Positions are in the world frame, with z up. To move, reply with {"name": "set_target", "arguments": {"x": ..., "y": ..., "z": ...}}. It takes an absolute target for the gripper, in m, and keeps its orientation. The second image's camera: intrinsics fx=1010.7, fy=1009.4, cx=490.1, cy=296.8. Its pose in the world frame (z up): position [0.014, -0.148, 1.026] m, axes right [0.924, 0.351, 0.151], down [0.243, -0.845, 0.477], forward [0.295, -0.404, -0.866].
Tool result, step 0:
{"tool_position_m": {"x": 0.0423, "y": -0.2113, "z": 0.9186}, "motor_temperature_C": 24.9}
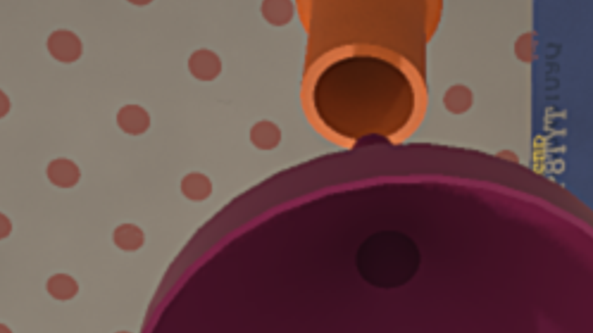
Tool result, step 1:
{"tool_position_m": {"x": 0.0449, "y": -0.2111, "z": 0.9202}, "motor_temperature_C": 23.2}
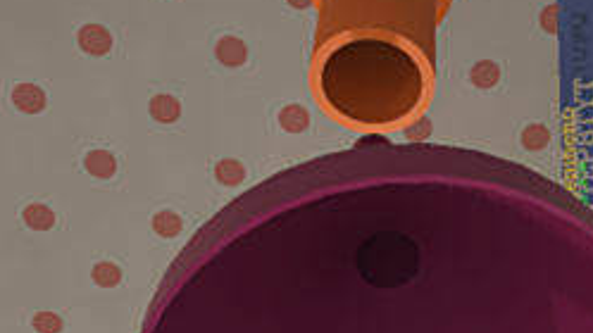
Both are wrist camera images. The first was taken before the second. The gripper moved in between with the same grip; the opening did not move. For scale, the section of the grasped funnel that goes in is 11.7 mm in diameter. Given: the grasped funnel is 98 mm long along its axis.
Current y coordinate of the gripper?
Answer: -0.2111 m
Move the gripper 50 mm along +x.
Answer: {"name": "set_target", "arguments": {"x": 0.0949, "y": -0.2111, "z": 0.9202}}
